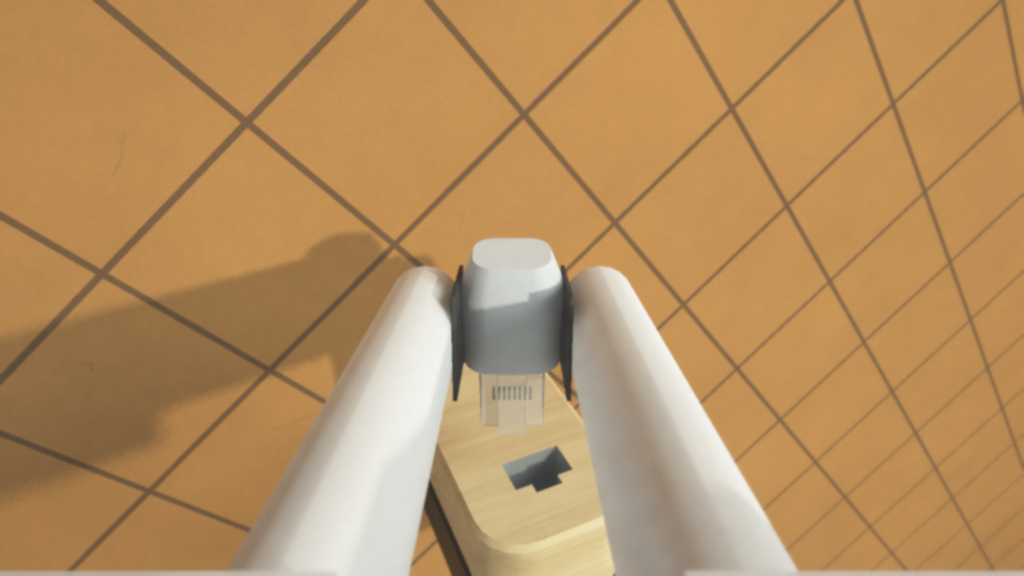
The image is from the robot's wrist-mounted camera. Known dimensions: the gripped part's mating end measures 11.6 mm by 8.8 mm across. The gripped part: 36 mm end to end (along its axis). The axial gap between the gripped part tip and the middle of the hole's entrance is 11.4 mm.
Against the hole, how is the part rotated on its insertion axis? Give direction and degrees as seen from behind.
Clockwise 23°

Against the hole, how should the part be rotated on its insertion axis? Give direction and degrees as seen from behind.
Anticlockwise 23°

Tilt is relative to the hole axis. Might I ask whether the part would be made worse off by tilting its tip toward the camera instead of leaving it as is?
No

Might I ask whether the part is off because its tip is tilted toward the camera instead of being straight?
No

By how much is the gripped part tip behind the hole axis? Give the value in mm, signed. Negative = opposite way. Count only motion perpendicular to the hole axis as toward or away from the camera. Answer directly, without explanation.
3

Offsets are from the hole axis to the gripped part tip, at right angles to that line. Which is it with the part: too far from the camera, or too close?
Too far from the camera, 3 mm.

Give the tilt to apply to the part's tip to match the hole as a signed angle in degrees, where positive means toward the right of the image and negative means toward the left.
+2°

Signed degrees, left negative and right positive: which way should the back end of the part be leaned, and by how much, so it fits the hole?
-2°
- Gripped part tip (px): (512, 413)
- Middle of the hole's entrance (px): (537, 467)
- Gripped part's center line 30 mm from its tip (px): (512, 284)
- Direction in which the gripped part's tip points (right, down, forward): [0.00, 0.82, 0.57]
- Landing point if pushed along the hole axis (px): (514, 456)
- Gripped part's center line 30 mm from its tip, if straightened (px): (504, 280)
